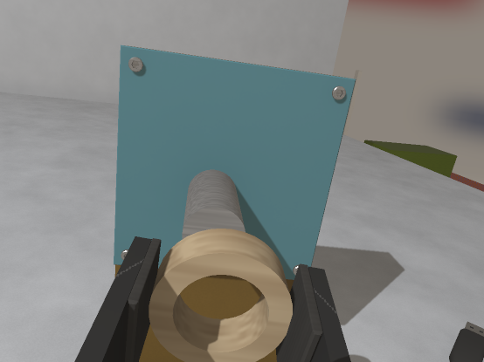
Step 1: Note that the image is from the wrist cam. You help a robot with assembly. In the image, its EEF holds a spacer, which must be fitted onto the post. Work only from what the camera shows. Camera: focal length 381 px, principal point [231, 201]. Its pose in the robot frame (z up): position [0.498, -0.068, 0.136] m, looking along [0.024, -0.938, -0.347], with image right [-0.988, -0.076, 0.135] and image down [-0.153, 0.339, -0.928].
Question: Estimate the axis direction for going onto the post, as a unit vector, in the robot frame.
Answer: [0.14, -0.99, 0.00]

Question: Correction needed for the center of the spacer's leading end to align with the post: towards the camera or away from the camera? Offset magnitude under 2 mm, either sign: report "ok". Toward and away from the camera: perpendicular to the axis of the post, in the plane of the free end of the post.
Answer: ok

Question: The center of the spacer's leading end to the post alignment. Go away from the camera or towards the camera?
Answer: Towards

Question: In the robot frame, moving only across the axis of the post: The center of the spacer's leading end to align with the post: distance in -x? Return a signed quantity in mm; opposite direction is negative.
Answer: -1.3

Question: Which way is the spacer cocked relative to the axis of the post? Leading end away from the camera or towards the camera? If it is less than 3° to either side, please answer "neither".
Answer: neither

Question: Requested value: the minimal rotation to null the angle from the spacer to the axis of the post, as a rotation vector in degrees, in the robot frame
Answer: [2, 0, 2]

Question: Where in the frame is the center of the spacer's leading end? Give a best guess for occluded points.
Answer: [221, 284]

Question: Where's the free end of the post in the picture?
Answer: [214, 236]

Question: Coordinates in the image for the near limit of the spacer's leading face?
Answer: [218, 227]

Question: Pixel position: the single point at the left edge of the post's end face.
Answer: [182, 238]

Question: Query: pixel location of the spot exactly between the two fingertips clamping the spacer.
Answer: [222, 291]

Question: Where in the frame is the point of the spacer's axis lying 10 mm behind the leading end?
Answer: [221, 312]

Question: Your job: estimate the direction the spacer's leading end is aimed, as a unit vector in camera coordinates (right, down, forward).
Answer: [-0.03, -0.39, 0.92]

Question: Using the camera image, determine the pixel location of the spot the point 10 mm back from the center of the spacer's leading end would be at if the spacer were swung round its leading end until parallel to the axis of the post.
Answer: [222, 311]

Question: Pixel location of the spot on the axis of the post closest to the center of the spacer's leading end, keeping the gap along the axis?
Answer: [216, 281]

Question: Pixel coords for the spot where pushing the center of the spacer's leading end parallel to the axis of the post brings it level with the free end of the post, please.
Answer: [218, 239]

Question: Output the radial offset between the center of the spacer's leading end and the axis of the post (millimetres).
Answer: 1.5 mm
